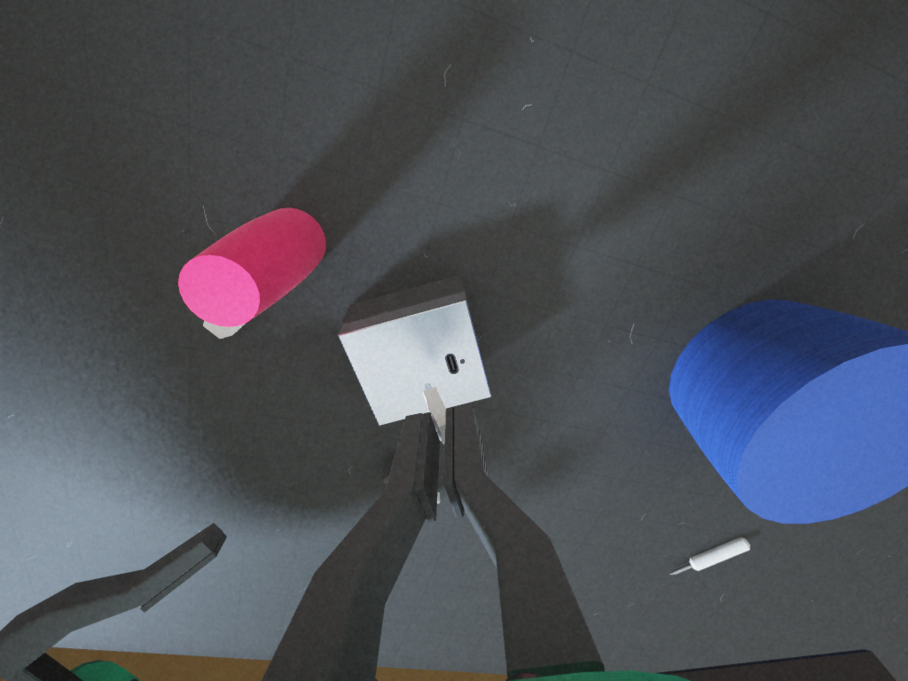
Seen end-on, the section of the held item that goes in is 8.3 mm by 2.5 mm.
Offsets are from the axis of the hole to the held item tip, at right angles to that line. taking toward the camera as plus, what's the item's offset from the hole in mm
-2.3 mm

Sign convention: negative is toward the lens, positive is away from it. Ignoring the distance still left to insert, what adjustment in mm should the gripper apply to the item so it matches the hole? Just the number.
-2.3

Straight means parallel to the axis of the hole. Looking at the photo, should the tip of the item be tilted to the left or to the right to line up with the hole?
To the right.

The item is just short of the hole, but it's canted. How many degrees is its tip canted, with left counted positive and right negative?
+12°

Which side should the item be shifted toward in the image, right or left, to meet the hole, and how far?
Right, 9.6 mm
